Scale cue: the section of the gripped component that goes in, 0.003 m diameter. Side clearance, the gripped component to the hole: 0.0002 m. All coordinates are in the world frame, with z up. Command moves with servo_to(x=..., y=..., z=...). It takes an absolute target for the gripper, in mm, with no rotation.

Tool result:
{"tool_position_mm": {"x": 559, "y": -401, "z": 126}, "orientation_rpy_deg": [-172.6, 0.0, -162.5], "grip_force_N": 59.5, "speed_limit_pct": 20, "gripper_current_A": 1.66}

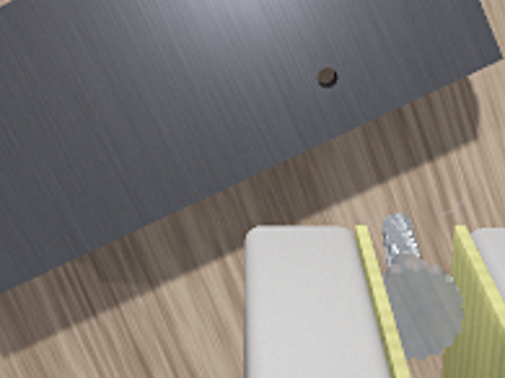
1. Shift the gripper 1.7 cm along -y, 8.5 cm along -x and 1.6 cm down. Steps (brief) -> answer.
Now at {"x": 559, "y": -401, "z": 126}
Move by {"x": -85, "y": -17, "z": -16}
x: 559 - 85 = 474
y: -401 - 17 = -418
z: 126 - 16 = 110
Answer: servo_to(x=474, y=-418, z=110)
